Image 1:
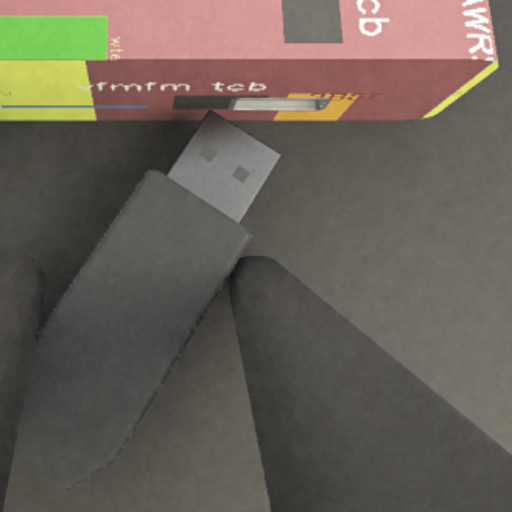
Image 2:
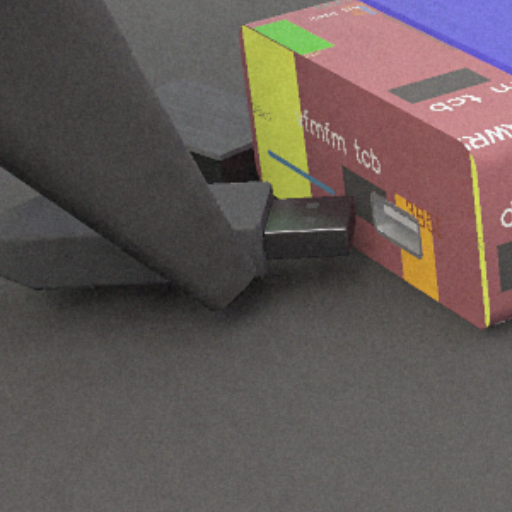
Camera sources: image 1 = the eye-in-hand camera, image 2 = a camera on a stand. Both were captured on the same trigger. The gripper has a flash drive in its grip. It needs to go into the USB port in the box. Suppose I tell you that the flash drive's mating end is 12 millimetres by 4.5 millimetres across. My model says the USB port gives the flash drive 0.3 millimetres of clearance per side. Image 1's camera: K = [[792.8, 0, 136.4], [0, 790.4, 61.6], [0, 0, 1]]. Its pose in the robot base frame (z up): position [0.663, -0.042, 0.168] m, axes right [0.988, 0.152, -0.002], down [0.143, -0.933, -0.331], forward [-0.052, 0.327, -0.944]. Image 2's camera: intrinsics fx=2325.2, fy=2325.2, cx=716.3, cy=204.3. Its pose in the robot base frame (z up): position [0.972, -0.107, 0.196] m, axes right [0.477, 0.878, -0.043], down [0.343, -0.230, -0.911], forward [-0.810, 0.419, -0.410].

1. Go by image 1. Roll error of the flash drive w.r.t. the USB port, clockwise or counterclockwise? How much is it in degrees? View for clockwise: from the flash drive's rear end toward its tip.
clockwise, 0.1°
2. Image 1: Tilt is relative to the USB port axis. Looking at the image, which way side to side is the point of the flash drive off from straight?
Right
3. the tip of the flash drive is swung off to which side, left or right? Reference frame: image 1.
right
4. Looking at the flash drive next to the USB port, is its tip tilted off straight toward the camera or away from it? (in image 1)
Its tip is tilted off away from the camera.
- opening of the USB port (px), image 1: [278, 104]
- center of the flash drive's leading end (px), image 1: [243, 135]
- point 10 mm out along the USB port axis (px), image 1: [283, 172]
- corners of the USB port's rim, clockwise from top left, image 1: [237, 99], [326, 99], [318, 109], [233, 109]
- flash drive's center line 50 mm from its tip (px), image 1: [38, 455]
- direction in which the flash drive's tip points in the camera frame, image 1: [0.56, -0.78, 0.29]
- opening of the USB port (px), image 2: [396, 225]
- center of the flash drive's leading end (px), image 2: [351, 225]
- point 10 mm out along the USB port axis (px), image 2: [335, 245]
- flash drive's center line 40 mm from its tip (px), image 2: [74, 238]
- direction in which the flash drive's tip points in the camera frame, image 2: [1.00, -0.05, 0.05]
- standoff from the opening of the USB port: 4 mm
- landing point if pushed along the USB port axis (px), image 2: [378, 216]
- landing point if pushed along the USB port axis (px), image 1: [242, 105]
